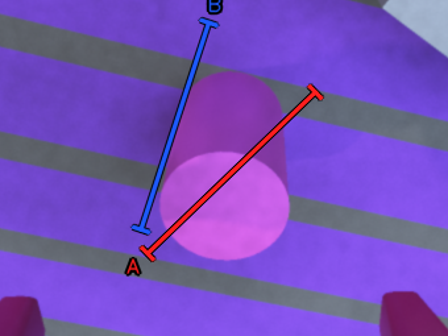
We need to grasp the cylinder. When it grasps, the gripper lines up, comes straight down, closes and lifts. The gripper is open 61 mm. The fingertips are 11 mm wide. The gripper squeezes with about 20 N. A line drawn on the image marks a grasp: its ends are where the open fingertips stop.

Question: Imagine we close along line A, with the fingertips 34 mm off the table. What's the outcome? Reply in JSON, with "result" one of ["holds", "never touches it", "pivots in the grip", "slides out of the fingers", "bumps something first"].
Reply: {"result": "holds"}
